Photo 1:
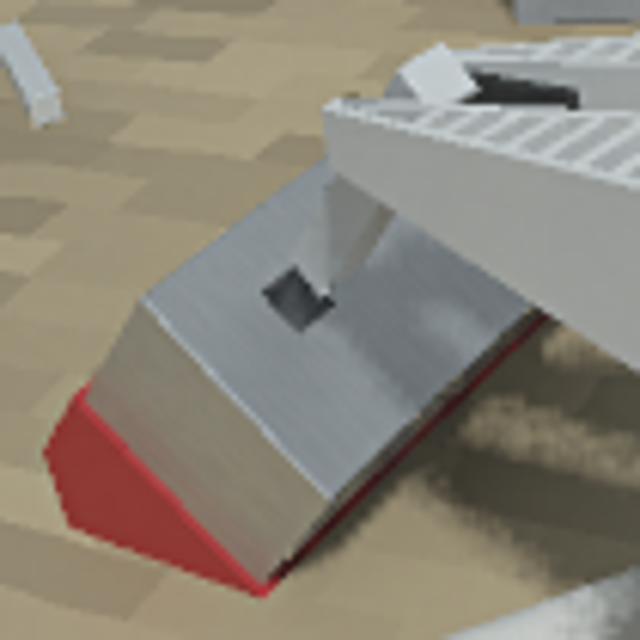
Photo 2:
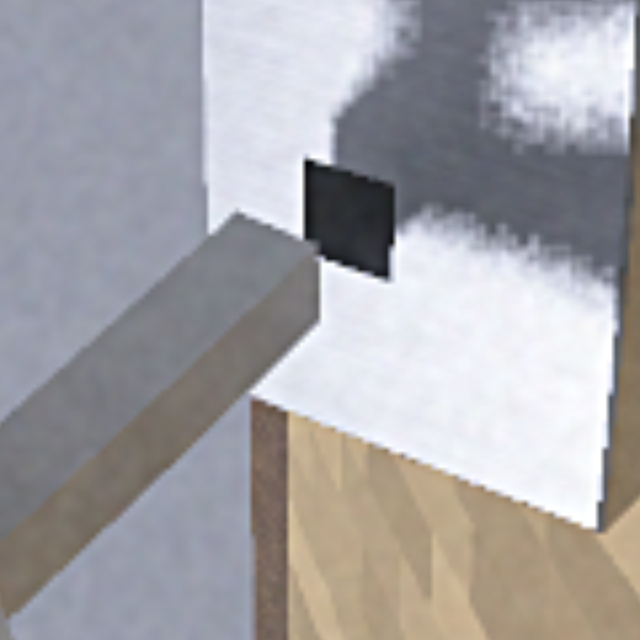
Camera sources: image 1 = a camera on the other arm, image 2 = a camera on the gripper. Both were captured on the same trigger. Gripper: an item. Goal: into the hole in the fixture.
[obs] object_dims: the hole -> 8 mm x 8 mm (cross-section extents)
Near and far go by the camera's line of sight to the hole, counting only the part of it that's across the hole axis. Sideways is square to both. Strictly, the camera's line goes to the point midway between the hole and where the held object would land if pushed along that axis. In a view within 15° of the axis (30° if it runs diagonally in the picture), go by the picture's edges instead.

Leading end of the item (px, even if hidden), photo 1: x=323, y=265
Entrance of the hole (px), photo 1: x=298, y=298
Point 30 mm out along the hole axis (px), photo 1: x=383, y=178
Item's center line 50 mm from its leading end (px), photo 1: x=437, y=81
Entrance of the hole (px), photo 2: x=348, y=220
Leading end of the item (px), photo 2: x=282, y=262
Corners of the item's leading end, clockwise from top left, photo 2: x=245, y=214, x=316, y=244, x=318, y=311, x=249, y=280
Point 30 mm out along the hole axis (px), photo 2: x=88, y=389
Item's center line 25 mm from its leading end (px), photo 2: x=60, y=468
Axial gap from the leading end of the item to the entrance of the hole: 8.8 mm
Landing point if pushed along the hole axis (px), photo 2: x=351, y=217
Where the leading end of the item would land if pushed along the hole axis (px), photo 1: x=300, y=298
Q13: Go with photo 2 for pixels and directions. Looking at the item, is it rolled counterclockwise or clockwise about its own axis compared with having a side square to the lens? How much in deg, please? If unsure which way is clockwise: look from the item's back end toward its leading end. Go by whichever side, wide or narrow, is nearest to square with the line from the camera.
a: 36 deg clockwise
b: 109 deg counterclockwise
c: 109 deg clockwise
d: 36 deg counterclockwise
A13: d
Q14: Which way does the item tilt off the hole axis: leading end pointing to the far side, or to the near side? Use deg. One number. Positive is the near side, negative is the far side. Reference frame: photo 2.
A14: 7
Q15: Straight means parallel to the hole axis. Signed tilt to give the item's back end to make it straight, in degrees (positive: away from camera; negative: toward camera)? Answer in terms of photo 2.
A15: -7°
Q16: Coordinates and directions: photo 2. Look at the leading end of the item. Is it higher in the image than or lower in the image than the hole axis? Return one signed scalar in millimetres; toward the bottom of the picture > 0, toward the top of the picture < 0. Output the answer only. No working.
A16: -0.1
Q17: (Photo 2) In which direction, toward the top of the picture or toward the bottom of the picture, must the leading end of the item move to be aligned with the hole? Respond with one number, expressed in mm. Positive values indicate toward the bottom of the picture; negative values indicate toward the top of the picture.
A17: 0.1
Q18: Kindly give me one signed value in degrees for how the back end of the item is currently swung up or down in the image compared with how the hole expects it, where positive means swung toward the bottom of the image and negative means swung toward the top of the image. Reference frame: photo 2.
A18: +8°
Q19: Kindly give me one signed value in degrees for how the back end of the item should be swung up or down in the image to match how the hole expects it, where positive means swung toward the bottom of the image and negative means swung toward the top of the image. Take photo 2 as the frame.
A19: -8°
